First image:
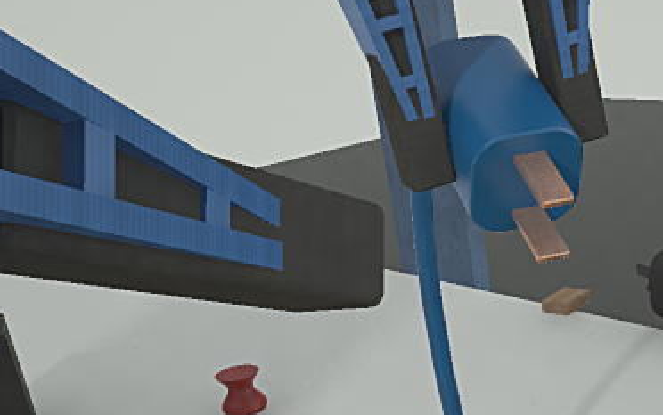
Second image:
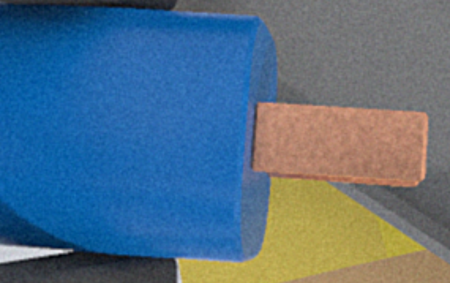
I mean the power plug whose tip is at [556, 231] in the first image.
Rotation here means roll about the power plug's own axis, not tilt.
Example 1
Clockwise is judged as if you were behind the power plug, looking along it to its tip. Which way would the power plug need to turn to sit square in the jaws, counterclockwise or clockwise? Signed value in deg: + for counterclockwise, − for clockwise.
-6
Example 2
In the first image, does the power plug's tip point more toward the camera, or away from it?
toward
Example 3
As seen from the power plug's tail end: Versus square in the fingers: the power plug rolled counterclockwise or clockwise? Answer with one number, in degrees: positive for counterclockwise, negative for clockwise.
6
